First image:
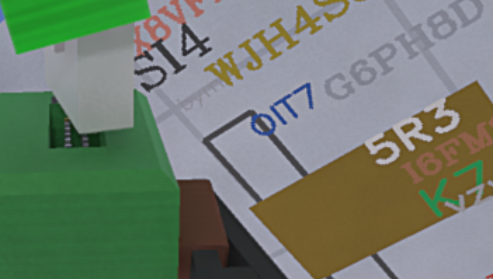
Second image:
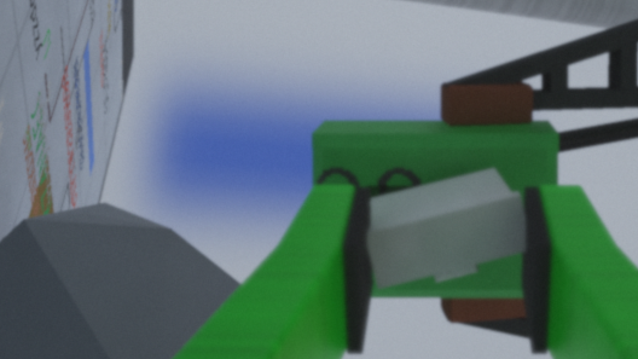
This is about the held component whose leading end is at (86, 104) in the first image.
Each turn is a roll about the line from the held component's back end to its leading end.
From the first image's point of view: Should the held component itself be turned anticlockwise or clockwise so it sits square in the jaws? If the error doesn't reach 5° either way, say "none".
Clockwise

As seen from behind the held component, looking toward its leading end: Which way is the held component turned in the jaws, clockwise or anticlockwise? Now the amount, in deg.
13° anticlockwise

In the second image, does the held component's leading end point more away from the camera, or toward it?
Away

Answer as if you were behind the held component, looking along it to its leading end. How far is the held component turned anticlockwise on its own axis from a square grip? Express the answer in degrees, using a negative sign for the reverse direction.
+13

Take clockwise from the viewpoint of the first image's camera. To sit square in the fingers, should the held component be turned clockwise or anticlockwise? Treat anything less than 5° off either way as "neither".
Clockwise
